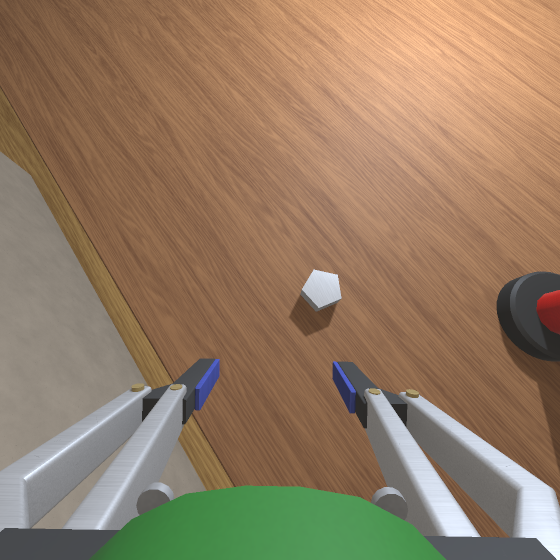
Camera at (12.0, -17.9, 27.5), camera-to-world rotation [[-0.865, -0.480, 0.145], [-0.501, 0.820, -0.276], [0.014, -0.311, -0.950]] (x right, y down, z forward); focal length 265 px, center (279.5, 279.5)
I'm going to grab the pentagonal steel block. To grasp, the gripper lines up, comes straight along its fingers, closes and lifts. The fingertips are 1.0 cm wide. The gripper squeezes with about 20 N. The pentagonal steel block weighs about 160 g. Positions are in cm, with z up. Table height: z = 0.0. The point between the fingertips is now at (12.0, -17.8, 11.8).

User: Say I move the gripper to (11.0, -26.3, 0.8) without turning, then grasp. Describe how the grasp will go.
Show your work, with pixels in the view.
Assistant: Open fingertips: (295, 297) and (356, 299)
Their height above the table: 0.8 cm
Way in: clear.
The fingers overlap it by 1.3 cm from their tips.
Width at the pads: 3.5 cm
Once gripped, the pads press on it about 20° from head-on.
Weight: about 160 g
Center of mass: (321, 290)
The pads can hold that.
Answer: It's held firmly, and lifts cleanly.

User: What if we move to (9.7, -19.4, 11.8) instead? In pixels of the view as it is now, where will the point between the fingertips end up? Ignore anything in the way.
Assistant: (324, 364)

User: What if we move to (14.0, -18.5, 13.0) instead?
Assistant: (250, 337)
